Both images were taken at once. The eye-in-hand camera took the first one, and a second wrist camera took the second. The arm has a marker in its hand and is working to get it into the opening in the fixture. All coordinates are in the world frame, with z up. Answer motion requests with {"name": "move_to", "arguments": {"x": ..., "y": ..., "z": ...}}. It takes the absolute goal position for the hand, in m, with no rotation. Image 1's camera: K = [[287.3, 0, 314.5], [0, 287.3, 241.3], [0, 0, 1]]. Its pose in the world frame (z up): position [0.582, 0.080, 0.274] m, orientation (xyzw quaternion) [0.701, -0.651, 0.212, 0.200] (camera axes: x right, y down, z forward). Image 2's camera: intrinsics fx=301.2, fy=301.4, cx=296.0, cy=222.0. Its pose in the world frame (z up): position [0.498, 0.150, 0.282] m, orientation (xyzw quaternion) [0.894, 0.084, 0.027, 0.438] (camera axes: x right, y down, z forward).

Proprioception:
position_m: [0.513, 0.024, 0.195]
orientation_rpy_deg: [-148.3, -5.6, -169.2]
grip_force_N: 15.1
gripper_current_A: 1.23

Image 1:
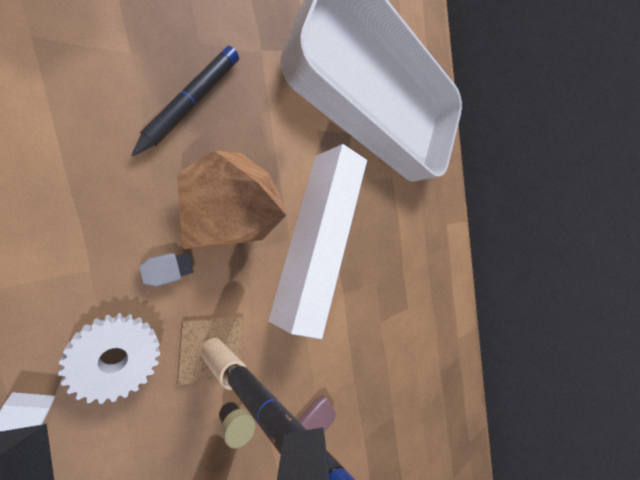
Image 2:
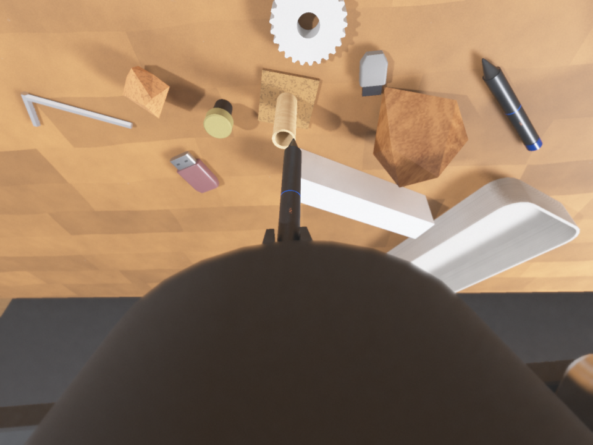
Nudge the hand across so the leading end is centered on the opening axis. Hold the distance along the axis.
{"name": "move_to", "arguments": {"x": 0.507, "y": 0.020, "z": 0.195}}
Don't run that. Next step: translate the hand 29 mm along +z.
{"name": "move_to", "arguments": {"x": 0.513, "y": 0.024, "z": 0.224}}
